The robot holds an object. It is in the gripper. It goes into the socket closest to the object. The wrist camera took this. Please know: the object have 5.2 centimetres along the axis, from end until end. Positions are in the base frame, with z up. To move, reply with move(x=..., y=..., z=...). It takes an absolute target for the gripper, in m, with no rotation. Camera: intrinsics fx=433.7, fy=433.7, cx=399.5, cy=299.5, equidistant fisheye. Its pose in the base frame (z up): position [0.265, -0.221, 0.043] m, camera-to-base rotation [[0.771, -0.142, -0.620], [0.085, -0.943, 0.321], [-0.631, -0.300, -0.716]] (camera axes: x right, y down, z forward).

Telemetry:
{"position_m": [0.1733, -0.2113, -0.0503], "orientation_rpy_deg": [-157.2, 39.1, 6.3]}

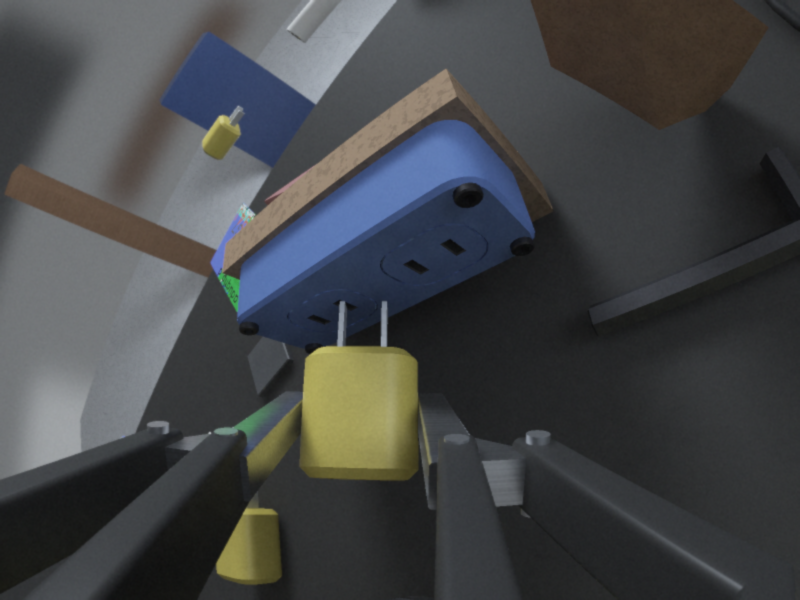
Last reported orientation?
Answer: [-157.2, 39.1, 6.3]
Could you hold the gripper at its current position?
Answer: move(x=0.1733, y=-0.2113, z=-0.0503)
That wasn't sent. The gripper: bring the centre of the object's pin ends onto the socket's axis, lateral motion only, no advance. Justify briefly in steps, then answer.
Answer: Now at [0.1733, -0.2113, -0.0503]
Move by [-0.0126, -0.0034, 0.0013]
x: 0.1733 - 0.0126 = 0.1607
y: -0.2113 - 0.0034 = -0.2147
z: -0.0503 + 0.0013 = -0.0490
Answer: move(x=0.1607, y=-0.2147, z=-0.0490)
